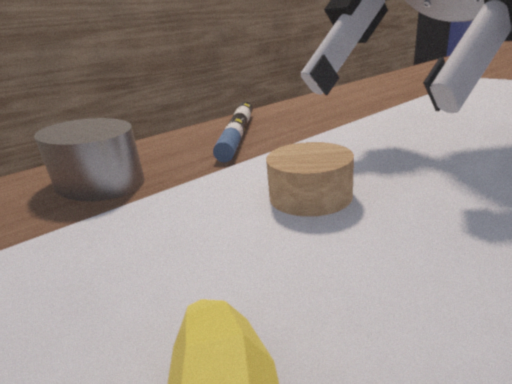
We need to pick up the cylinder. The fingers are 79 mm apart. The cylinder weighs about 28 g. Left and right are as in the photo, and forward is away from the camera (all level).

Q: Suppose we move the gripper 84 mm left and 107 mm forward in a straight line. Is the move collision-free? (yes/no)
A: yes
